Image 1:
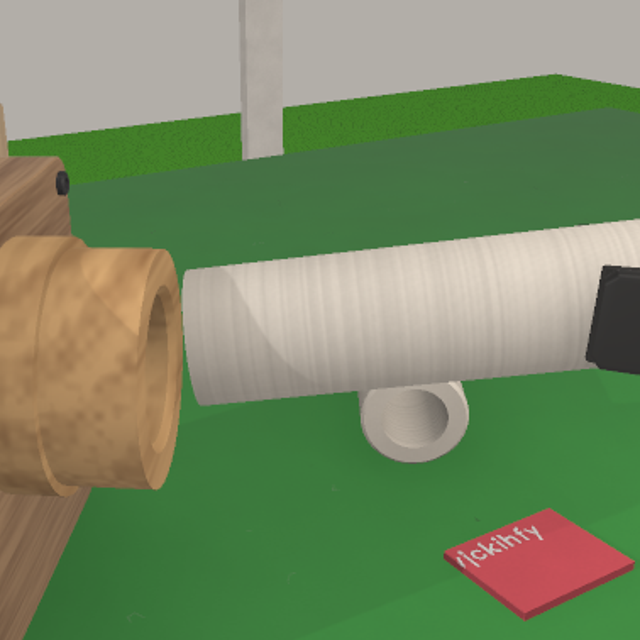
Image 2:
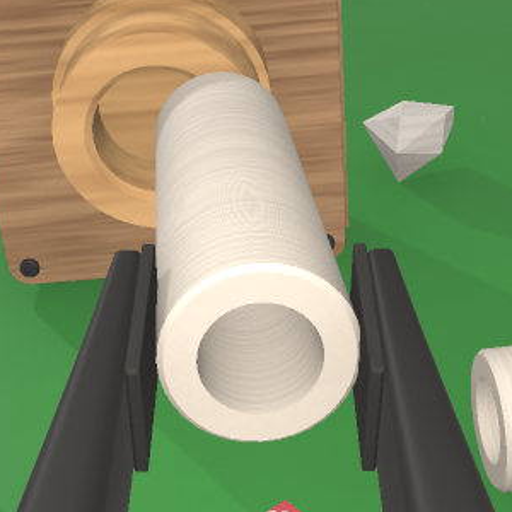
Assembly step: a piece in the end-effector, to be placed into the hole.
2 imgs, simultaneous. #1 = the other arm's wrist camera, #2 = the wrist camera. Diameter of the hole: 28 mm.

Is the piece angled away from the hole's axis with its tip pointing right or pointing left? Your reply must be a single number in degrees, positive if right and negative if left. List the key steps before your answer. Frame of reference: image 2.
Tip at (221, 136)
50 mm back along its center line: (238, 234)
If it were straight, that would be at (223, 266)
The difference has a component of 13.2 px right
At about 6.1 px/mm, that's 13.2 / 6.1 = 2.2 mm
Its back end leans asin(2.2 / 50) = 3° that way, so its tip points left
Answer: -3
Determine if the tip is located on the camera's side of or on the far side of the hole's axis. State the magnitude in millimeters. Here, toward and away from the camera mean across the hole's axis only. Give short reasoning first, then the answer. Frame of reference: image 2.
Image 2: tip at (221, 136), hole at (159, 136)
Image 1: tip at (195, 337), hole at (162, 368)
Let g be the gap along the axis, d the offset away from image 2's camera, and s the offset to the right in image 2
s ≈ 12.8 mm
In image 2 it looks -1.3 mm out along the axis: 0.43 g + 0.9 d - 0.06 s = -1.3
In image 1 it looks 6.2 mm out along the axis: 0.98 g + 0.06 d + 0.18 s = 6.2
Solving: g = 4.1 mm, d = -2.6 mm
Answer: Camera's side, 2.6 mm
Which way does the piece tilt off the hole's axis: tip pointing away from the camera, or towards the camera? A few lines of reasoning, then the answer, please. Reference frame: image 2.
If it were straight, the piece would be seen about 25° from end-on
It's seen about 19° from end-on
Its back end leans 25 - 19 = 6° towards the camera, so its tip points away from the camera
Answer: Away
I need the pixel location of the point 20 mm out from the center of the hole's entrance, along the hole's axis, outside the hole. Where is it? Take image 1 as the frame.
(270, 372)
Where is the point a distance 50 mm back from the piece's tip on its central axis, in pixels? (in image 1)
(453, 310)
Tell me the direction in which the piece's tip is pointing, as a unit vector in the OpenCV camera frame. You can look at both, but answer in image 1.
[-0.99, 0.10, 0.11]
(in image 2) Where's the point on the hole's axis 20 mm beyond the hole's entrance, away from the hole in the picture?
(154, 180)
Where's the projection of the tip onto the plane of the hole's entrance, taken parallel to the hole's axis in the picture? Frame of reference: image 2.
(221, 127)
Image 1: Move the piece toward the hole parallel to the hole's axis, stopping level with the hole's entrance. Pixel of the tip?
(174, 337)
